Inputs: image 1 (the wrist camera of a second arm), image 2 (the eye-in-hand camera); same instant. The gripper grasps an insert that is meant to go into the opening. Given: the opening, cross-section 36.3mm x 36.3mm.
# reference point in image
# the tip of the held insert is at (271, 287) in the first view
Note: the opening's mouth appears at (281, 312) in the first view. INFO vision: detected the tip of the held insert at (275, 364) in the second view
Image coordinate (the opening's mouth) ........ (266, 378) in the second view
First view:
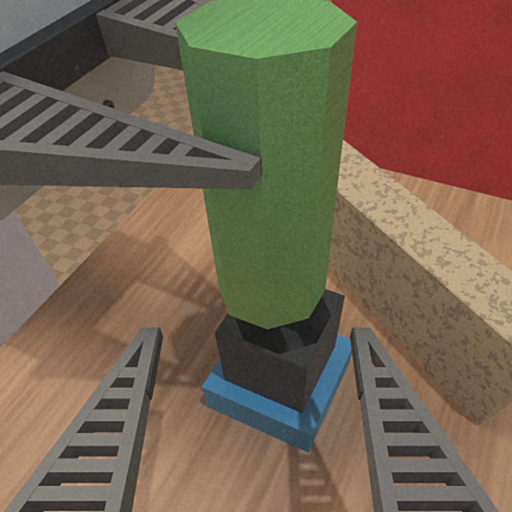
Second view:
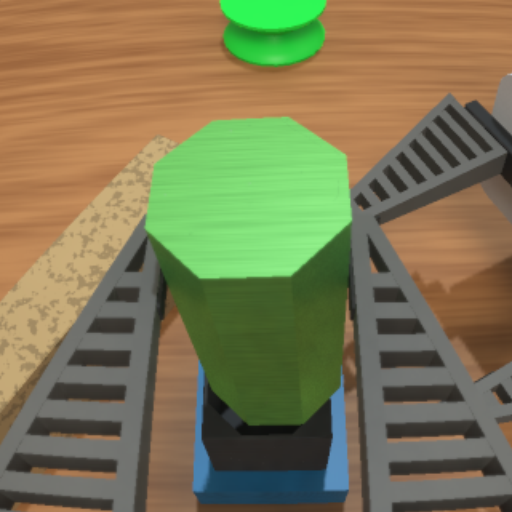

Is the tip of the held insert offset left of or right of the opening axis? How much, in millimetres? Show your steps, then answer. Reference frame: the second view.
Leading end at (275, 364), opening at (266, 378)
Gap along the axis ≈ 16.4 mm
Pushed straight in, it lands at (277, 386)
Its miss has a component of 9.9 px right
Scale that way ≈ 3.27 px/mm
Offset = 9.9 / 3.27 = 3.0 mm
=> right, 3.0 mm

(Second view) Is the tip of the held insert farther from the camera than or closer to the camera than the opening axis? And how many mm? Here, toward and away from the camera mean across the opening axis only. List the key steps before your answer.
The second view: leading end at (275, 364), opening at (266, 378)
The first view: leading end at (271, 287), opening at (281, 312)
Let g be the gap along the axis, d the offset away from the second view's camera, and s the offset to the right in the second view
s ≈ 3.0 mm
In the second view it looks 3.8 mm out along the axis: 0.39 g + 0.92 d - 0.02 s = 3.8
In the first view it looks 8.9 mm out along the axis: 0.63 g - 0.28 d - 0.73 s = 8.9
Solving: g = 16.4 mm, d = -2.7 mm
=> closer, 2.7 mm

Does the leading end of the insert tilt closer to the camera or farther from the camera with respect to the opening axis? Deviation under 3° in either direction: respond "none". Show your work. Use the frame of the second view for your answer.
If it were straight, the insert would be seen about 24° from end-on
It's seen about 23° from end-on
Its rear end leans 24 - 23 = 1° closer to the camera, so its leading end points farther from the camera
=> none

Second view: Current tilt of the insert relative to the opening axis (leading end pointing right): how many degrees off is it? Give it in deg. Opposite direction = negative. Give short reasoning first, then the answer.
Leading end at (275, 364)
50 mm back along its center line: (261, 273)
If it were straight, that would be at (270, 268)
The difference has a component of 9.8 px left
At about 4.66 px/mm, that's 9.8 / 4.66 = 2.1 mm
Its rear end leans asin(2.1 / 50) = 2° that way, so its leading end points right
=> 2
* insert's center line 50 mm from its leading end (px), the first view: (268, 153)
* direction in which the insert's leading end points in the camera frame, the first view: [0.02, 0.59, 0.81]
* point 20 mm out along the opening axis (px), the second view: (264, 350)
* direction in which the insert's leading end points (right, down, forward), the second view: [0.06, 0.54, 0.84]
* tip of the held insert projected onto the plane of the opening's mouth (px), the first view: (271, 316)
